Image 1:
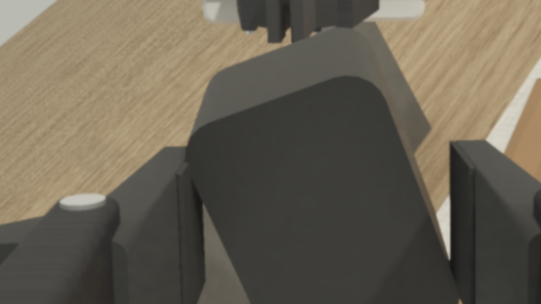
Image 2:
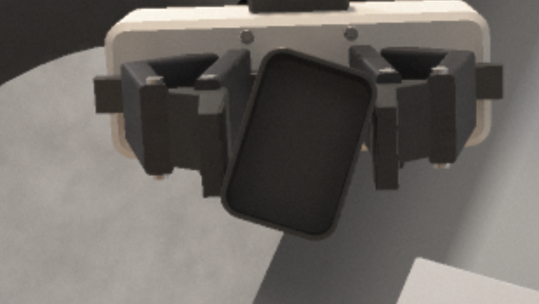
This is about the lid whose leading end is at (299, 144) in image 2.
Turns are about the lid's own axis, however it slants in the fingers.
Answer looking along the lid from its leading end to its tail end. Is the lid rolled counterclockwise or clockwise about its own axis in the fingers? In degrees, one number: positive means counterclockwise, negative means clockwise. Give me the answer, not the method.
-20
